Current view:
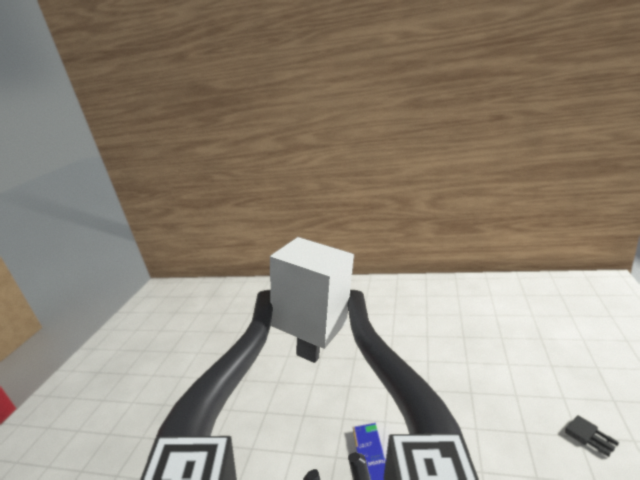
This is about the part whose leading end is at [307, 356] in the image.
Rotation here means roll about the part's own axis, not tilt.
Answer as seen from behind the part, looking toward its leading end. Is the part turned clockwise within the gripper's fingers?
Yes

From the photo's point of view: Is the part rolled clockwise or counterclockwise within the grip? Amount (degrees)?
Clockwise, 31 degrees

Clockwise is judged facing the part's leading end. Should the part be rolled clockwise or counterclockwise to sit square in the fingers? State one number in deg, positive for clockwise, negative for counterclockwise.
31

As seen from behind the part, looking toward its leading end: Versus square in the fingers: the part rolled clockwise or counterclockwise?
Clockwise
